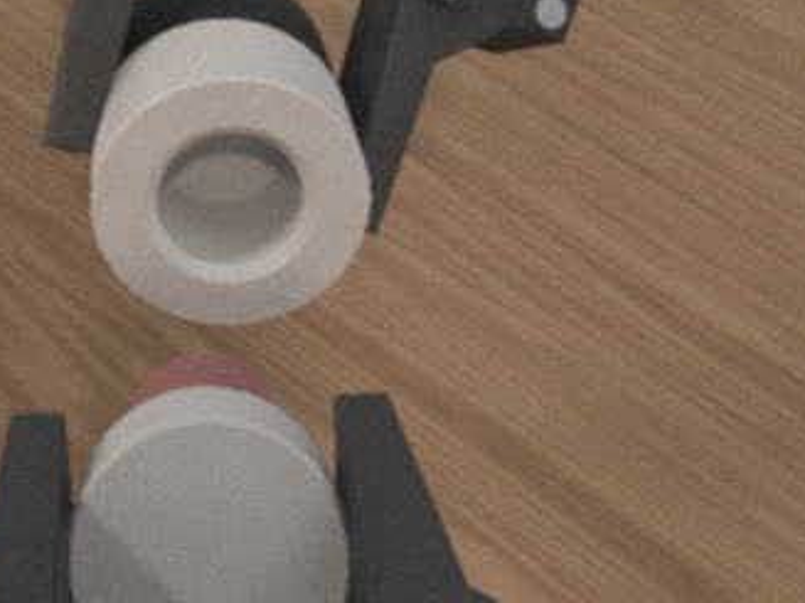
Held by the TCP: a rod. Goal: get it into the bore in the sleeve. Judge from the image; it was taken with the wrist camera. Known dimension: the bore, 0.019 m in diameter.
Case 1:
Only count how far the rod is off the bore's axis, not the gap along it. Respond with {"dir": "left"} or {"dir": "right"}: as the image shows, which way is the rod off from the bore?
{"dir": "left"}
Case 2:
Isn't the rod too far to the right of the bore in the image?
No
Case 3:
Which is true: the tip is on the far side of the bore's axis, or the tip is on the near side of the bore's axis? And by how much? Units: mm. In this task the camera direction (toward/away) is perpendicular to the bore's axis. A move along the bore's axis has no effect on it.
Far side, 17.8 mm
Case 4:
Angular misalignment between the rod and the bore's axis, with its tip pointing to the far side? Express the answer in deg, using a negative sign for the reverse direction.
23.4
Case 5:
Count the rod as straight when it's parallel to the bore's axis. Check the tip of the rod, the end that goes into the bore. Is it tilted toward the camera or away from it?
Away from it
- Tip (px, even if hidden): (202, 431)
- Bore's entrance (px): (231, 206)
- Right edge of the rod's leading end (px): (268, 423)
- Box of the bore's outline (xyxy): [156, 139, 305, 271]
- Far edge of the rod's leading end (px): (210, 497)
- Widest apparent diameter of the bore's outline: 149 px
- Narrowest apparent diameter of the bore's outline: 132 px
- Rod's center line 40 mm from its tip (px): (207, 533)
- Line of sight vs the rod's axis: 12.9°
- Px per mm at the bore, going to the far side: 7.0
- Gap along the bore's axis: 21.1 mm
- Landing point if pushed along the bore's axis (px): (194, 332)
